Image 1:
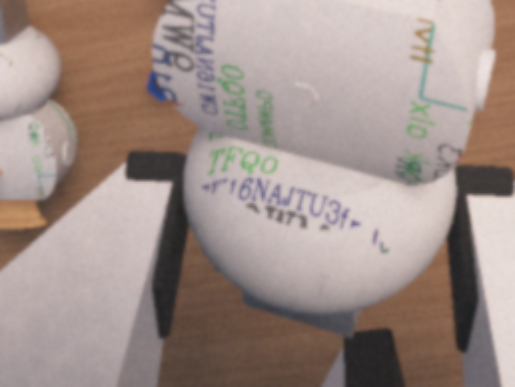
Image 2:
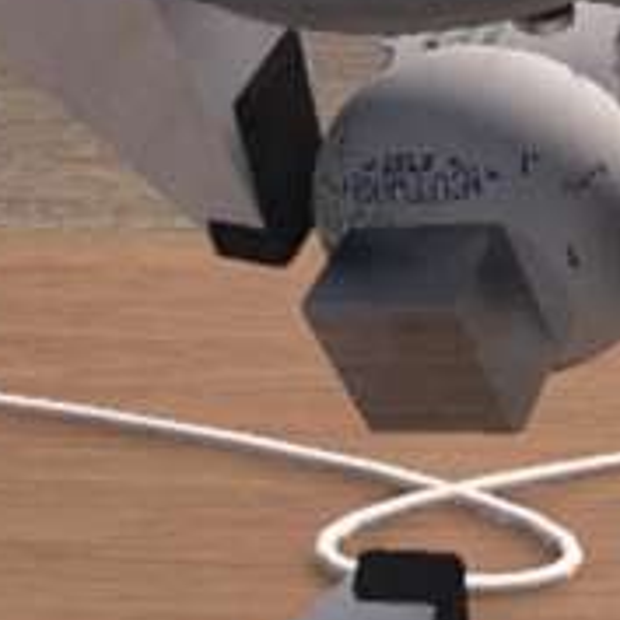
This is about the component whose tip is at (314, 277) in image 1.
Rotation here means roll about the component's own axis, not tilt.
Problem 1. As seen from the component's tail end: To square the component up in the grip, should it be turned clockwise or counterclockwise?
counterclockwise

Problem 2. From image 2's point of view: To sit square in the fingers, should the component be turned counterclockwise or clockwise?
clockwise

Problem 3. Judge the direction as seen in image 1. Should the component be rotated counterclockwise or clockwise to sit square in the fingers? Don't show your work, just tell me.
counterclockwise

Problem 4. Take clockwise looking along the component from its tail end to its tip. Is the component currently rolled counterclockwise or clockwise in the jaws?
clockwise
